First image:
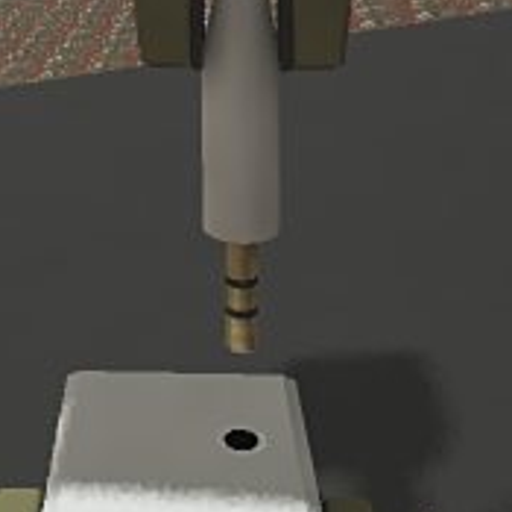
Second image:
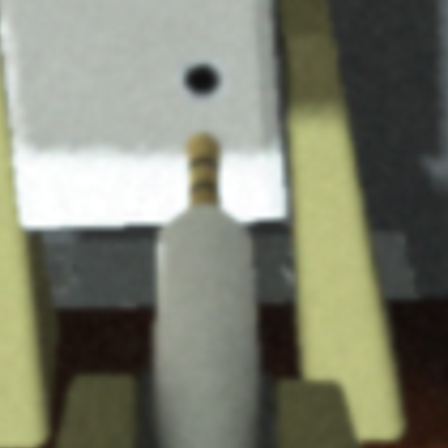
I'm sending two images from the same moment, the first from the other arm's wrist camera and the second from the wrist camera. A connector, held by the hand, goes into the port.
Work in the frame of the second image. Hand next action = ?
It's lined up and straight, so push it straight in.
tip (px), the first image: (241,347)
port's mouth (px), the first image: (241,440)
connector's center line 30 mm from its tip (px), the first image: (240,85)
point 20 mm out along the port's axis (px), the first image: (241,270)
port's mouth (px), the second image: (202,80)
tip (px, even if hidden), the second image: (203,144)
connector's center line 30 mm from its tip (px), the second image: (207,384)
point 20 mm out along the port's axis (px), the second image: (204,208)
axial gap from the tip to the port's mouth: 11 mm
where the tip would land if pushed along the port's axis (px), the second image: (202,78)
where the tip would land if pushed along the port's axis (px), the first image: (241,439)
